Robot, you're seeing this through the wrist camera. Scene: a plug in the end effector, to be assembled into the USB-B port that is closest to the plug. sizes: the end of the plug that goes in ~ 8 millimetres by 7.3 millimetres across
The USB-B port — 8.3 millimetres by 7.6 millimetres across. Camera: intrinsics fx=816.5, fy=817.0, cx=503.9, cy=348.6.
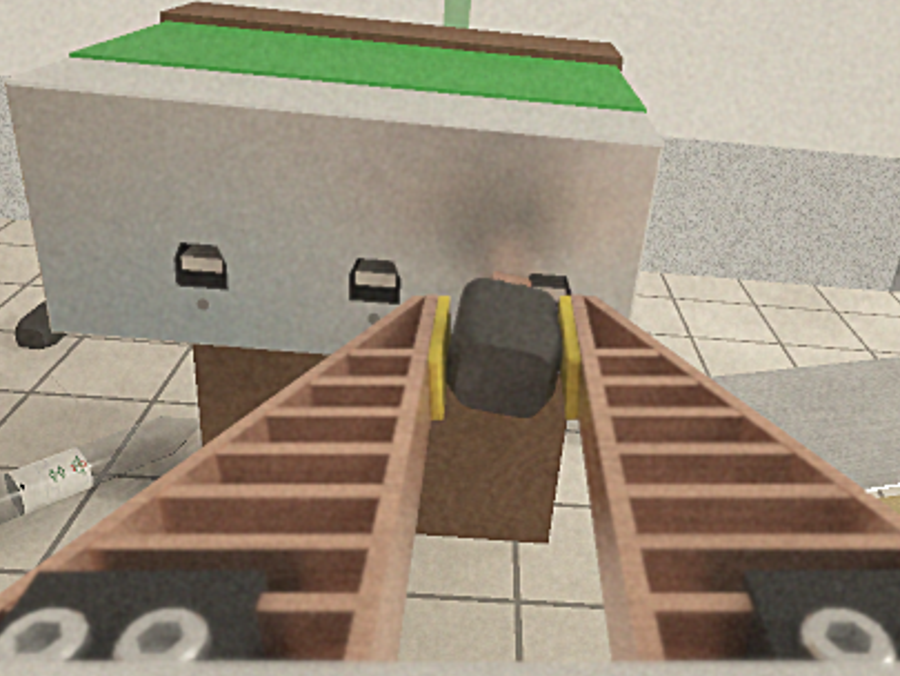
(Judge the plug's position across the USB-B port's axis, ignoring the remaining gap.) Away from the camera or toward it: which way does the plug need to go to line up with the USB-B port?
away

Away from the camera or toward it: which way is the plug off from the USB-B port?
toward

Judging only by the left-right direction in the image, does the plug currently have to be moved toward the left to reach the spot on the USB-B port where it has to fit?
No

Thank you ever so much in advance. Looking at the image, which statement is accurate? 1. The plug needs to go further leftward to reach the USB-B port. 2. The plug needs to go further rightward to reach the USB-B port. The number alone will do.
2

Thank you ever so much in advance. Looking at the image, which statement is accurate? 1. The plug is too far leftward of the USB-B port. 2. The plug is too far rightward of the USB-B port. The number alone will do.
1

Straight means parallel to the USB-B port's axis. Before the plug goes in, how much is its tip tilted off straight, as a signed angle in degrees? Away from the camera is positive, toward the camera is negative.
+8°

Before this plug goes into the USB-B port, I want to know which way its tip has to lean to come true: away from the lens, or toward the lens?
Toward the lens

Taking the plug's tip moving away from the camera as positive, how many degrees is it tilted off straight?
8°

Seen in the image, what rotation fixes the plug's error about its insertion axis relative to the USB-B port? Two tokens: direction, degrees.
anticlockwise 6

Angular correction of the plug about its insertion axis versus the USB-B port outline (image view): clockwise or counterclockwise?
counterclockwise

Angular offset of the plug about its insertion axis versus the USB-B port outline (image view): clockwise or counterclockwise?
clockwise
